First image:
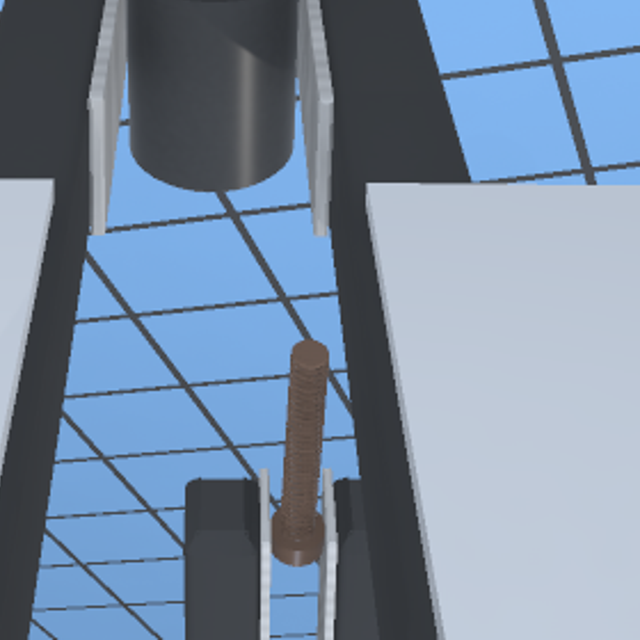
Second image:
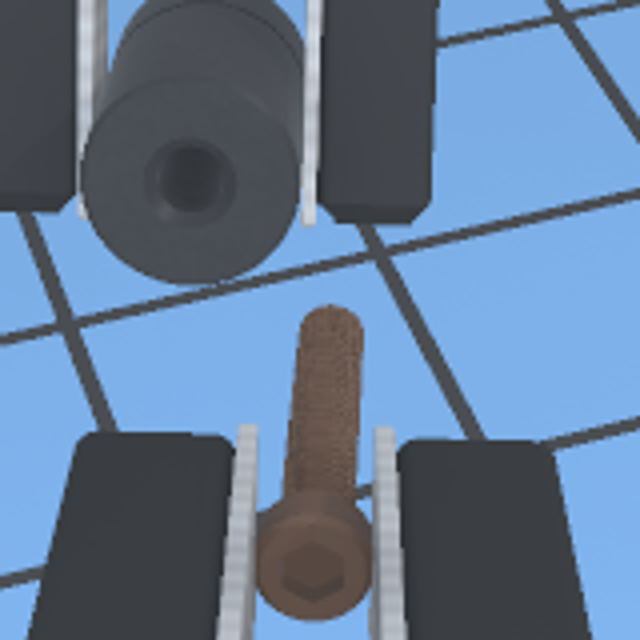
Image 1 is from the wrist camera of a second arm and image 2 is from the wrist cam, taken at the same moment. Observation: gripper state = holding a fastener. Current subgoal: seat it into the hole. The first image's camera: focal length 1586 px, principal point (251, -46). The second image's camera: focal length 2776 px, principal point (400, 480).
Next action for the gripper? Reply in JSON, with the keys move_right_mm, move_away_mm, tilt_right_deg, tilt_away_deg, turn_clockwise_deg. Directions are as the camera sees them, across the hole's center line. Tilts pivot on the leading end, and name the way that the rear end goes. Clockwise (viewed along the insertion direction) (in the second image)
{"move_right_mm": -10.1, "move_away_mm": 0.2, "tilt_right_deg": 1, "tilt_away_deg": -3, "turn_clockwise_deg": 0}
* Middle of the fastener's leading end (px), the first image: (310, 352)
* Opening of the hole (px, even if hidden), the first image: (211, 144)
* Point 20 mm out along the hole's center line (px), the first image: (210, 311)
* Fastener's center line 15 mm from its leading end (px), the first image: (302, 453)
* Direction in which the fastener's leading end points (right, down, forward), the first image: [0.03, -0.85, -0.53]
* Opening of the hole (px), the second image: (190, 183)
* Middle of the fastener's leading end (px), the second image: (331, 333)
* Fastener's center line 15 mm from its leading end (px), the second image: (322, 443)
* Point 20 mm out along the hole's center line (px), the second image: (170, 281)
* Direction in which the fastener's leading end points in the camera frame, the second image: [0.01, -0.45, 0.89]
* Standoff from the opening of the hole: 26.0 mm
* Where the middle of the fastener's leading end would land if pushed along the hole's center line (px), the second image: (336, 199)
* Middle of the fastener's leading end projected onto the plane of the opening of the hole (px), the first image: (320, 140)
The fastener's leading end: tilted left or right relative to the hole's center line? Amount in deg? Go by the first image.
1° right
